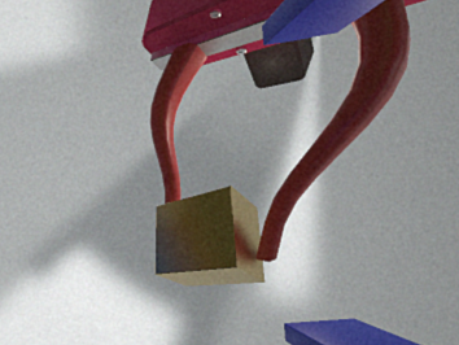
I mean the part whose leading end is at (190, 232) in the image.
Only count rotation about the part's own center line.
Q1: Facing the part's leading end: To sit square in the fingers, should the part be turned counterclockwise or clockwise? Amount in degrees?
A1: clockwise, 18 deg
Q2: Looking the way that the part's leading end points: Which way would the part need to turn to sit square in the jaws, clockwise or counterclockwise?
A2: counterclockwise
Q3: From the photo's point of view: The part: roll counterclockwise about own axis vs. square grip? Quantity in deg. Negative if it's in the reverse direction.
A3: 18
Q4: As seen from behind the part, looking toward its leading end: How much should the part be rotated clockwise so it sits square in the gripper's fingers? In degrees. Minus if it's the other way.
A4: -18
